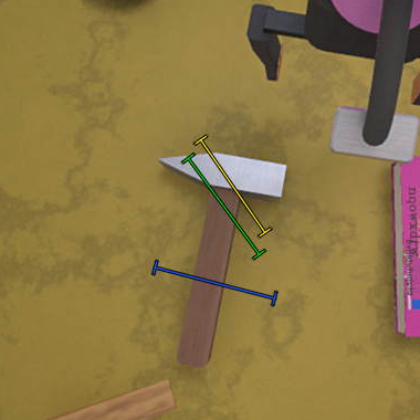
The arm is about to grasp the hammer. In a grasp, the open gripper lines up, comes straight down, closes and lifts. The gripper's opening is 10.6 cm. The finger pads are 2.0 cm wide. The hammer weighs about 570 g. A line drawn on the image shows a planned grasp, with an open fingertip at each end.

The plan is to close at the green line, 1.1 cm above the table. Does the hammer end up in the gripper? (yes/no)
no
